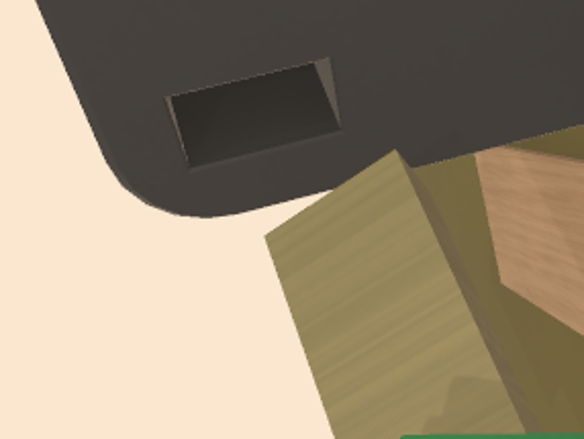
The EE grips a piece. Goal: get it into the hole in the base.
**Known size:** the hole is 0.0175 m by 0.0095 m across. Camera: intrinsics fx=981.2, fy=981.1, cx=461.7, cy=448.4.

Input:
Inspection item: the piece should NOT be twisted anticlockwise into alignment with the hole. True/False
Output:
True
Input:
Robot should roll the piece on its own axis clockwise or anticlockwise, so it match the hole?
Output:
clockwise
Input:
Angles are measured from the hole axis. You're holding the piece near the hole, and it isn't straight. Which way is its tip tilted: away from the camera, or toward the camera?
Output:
toward
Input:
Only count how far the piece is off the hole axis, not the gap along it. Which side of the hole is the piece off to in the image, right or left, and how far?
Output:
Right, 5.3 mm
